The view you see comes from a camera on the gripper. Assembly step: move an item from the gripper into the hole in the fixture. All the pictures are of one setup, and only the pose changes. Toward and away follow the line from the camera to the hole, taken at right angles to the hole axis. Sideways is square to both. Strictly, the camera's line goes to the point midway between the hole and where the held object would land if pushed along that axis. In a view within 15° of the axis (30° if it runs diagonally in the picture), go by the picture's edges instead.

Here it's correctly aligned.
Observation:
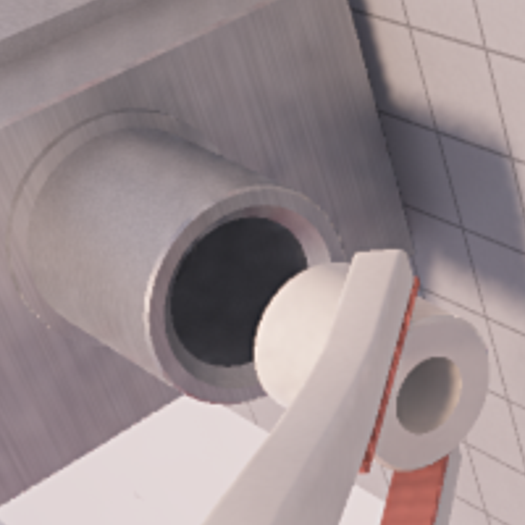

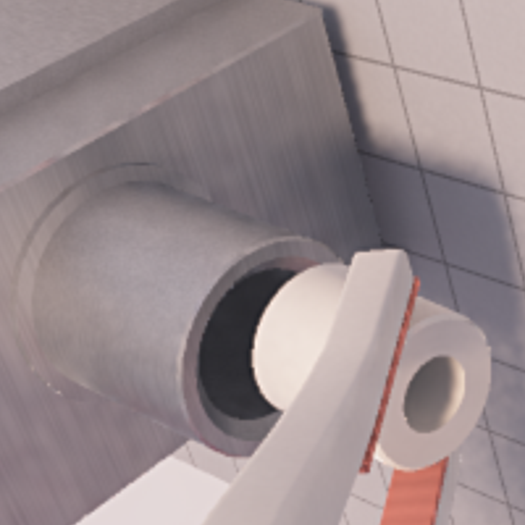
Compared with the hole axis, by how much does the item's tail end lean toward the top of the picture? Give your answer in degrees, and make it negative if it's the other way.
-2
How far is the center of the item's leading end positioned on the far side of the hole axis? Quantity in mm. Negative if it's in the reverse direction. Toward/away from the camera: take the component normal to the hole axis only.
-4.1
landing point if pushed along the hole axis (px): [263, 316]
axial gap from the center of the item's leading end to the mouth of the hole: 9.3 mm

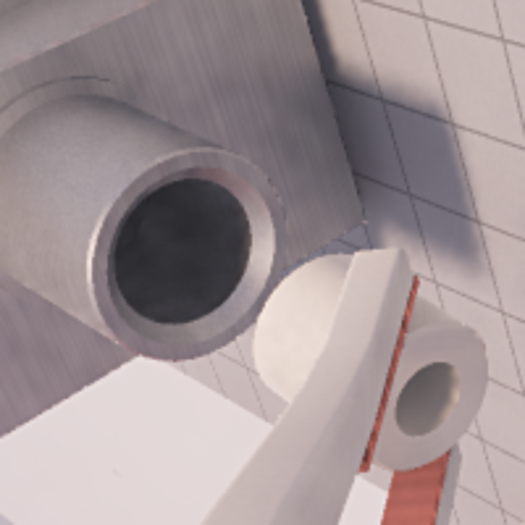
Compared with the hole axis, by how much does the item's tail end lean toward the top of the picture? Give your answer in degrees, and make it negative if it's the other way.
-4
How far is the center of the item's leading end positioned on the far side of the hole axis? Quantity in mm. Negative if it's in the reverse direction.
-0.1
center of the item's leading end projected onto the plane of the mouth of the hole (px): [193, 257]
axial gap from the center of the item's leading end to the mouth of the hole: 26.2 mm

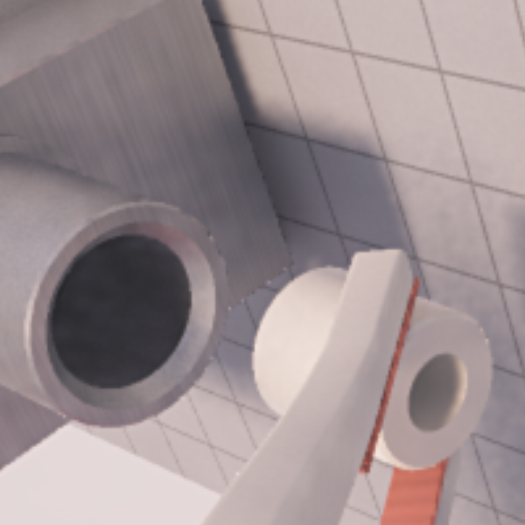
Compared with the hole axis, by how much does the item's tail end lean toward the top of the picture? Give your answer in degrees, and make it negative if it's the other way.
0
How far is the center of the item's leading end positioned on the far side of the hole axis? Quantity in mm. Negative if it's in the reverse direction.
5.5
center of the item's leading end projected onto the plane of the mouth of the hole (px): [187, 291]
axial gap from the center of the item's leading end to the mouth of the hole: 22.9 mm

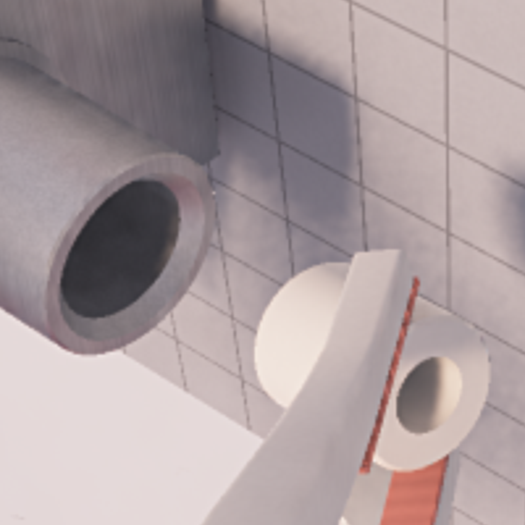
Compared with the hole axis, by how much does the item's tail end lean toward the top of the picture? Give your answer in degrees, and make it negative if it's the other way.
2
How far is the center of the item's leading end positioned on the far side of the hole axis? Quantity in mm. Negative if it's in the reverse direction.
-4.6
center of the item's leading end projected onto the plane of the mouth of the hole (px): [131, 220]
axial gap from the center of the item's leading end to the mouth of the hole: 29.2 mm

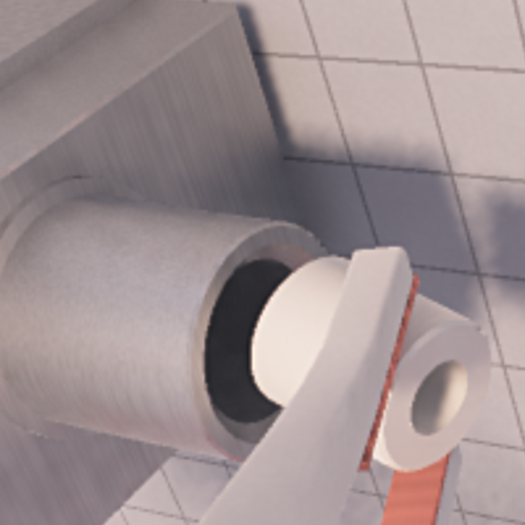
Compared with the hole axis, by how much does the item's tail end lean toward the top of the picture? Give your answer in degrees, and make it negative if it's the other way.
-14
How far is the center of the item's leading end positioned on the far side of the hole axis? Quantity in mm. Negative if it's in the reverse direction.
1.0
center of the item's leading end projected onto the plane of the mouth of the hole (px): [282, 325]
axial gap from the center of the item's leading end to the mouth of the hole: 4.2 mm

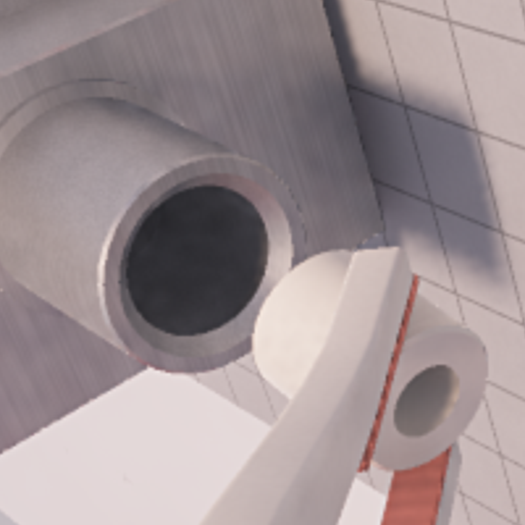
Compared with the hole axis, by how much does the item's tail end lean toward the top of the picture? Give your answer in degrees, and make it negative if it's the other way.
-6
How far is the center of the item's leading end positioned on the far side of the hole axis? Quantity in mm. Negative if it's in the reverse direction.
2.6
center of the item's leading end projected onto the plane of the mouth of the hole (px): [228, 270]
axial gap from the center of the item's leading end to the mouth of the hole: 18.8 mm

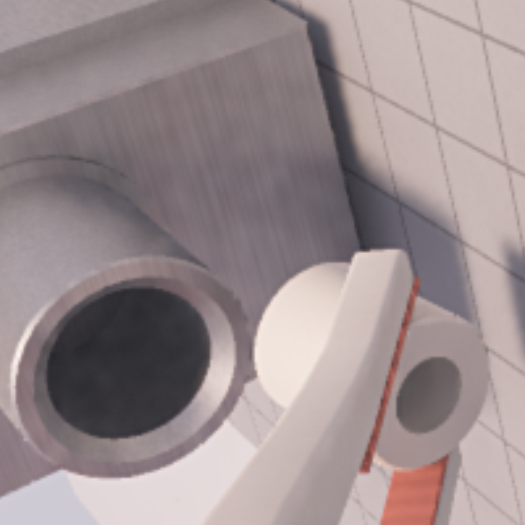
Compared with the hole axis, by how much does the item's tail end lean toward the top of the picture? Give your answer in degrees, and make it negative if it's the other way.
8
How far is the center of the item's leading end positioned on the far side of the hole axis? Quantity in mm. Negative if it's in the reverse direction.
7.0
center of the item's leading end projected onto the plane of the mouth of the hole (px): [283, 303]
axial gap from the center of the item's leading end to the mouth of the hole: 9.9 mm
